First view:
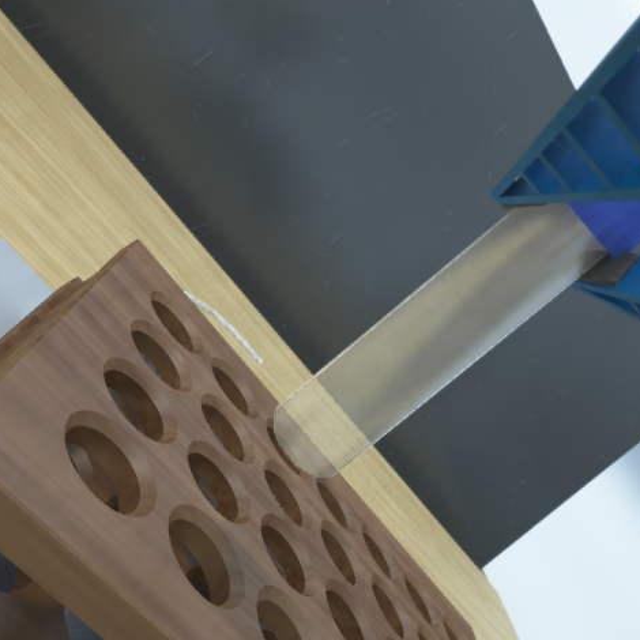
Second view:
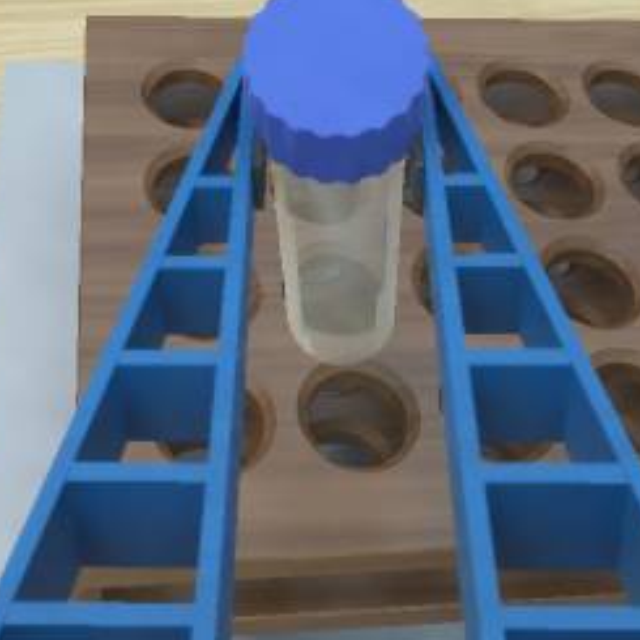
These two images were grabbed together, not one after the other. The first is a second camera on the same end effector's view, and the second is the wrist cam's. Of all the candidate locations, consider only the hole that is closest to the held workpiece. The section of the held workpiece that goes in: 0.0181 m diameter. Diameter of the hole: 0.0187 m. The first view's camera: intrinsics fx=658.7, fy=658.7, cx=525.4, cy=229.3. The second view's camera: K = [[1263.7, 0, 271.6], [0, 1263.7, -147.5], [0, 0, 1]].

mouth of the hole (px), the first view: (208, 554)
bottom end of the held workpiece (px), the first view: (305, 441)
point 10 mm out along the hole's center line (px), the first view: (253, 521)
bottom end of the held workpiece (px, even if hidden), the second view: (340, 312)
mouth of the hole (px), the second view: (358, 411)
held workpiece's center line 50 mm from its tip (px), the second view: (338, 179)
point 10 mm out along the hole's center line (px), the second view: (366, 379)
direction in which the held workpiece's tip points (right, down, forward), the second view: [0.05, 0.65, 0.76]
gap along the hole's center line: 26.5 mm
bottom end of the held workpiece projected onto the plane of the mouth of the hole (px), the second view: (321, 401)
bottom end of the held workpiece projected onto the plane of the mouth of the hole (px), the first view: (187, 525)
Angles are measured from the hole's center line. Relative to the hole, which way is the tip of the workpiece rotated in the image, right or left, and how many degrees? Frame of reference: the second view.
Right, 5 degrees
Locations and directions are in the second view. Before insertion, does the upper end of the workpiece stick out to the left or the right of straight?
left
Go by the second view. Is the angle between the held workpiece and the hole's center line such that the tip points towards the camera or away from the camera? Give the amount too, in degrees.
away, 16°
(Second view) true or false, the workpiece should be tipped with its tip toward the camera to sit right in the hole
true
